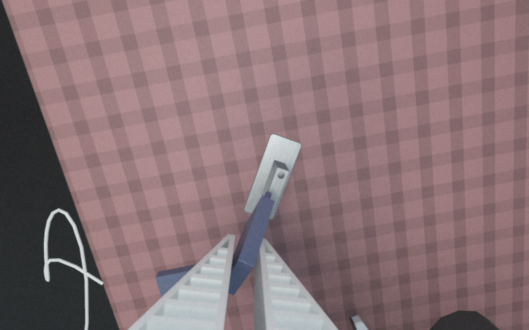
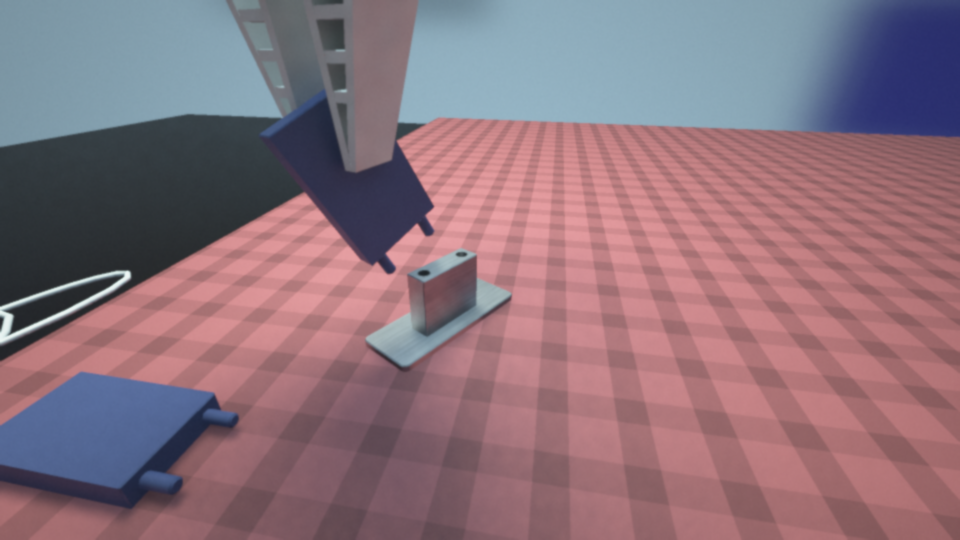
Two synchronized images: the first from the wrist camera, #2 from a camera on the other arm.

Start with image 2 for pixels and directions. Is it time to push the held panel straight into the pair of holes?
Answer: No. Tilt the held panel's tail end 24.1° to the right and 12.2° further from the camera, pivoting on its tip. Twist it 5.3° anticlockwise, as seen from its tail end. Shift the held panel 13.1 mm to the right and 2.6 mm further from the camera. Then guide it straight in.
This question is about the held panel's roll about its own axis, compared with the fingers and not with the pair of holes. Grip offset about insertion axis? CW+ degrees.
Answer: +13.7°
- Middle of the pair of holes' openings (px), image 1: x=275, y=189
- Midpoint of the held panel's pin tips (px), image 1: x=262, y=203
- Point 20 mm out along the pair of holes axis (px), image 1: x=278, y=197
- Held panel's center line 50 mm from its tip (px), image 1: x=243, y=257
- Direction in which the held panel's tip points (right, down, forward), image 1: [0.23, -0.56, 0.80]
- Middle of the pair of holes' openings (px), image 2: x=443, y=263
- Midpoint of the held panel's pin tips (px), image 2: x=411, y=251
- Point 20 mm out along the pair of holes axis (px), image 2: x=441, y=219
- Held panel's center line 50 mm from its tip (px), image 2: x=338, y=146
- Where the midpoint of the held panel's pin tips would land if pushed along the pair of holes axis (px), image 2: x=412, y=268
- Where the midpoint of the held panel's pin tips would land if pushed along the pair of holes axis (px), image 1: x=262, y=200
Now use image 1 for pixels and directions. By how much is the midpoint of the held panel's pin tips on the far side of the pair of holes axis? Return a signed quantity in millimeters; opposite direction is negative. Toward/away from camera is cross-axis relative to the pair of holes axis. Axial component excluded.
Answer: 6.6
